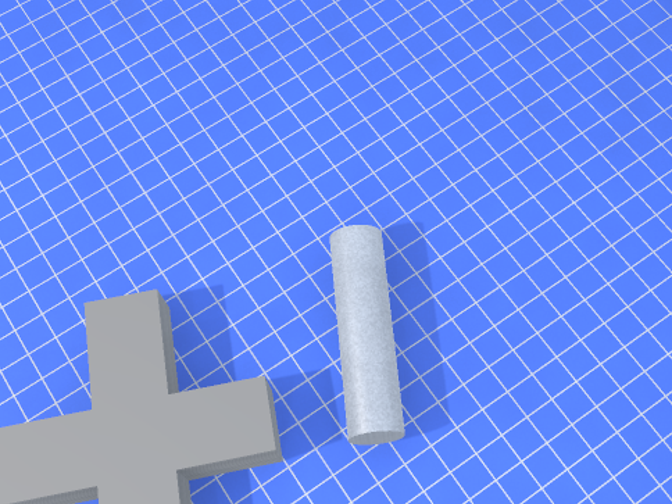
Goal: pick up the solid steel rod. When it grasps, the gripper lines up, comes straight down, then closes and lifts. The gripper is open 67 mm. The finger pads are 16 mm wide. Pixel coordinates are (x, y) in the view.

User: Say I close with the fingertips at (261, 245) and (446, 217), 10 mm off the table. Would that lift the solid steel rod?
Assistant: Yes
